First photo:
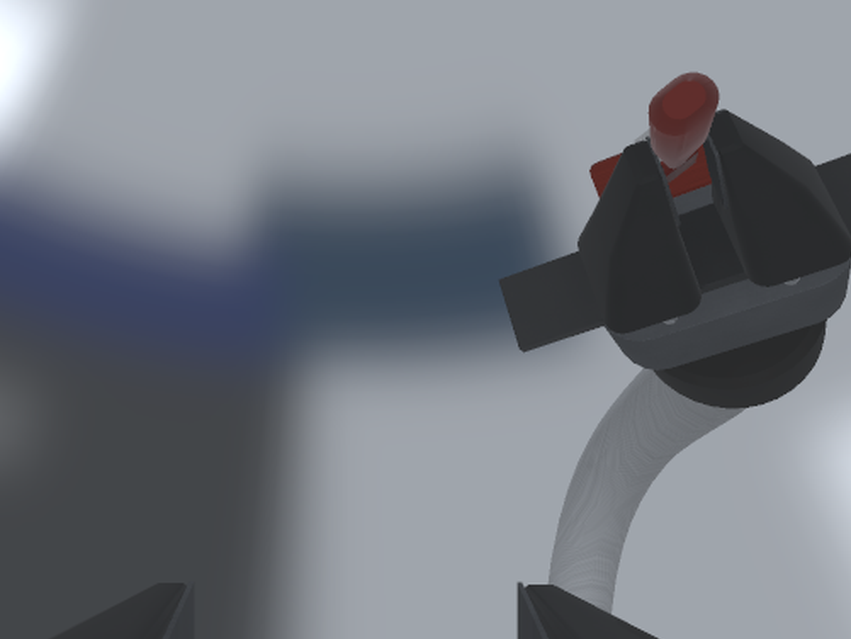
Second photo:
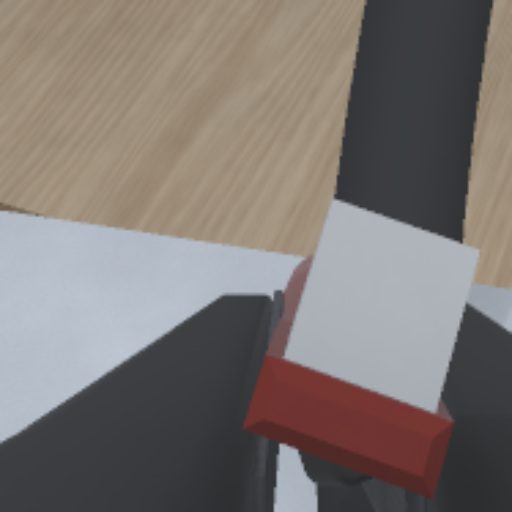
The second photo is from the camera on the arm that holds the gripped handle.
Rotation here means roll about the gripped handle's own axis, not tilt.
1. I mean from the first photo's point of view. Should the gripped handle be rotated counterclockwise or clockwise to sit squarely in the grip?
clockwise

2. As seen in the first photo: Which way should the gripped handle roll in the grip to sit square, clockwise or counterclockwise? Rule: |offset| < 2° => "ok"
clockwise

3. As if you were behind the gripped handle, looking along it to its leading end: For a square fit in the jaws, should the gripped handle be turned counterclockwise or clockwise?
counterclockwise

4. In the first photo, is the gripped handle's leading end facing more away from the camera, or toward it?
toward

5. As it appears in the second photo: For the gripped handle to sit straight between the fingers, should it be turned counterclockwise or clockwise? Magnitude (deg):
counterclockwise, 18°
